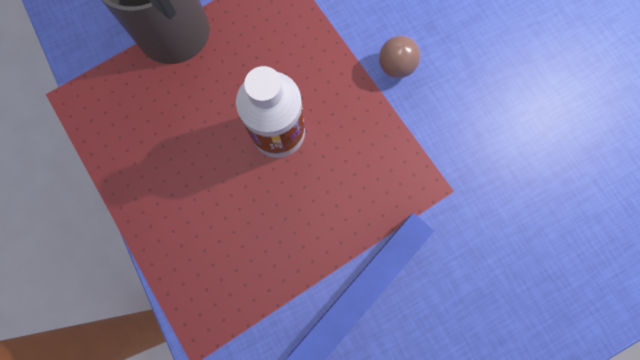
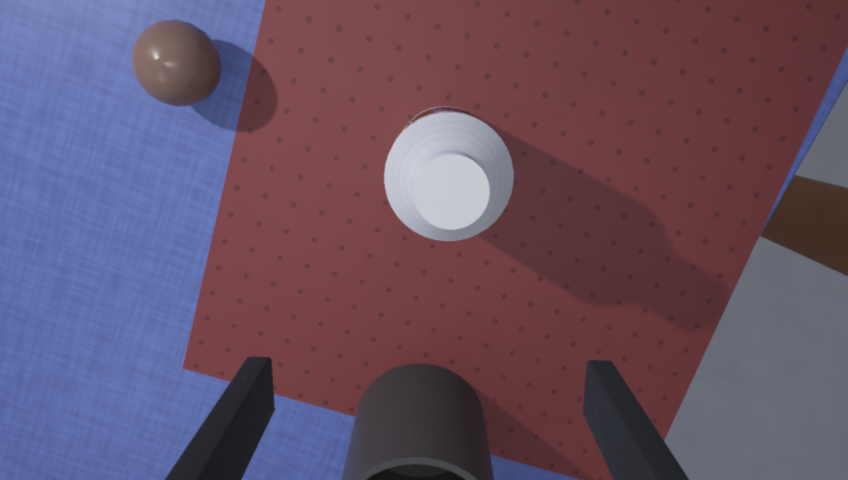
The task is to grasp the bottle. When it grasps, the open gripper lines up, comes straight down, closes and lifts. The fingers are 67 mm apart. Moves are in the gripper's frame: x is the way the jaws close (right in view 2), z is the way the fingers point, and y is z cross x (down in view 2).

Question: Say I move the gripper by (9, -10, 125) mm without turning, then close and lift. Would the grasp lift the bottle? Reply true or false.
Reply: false
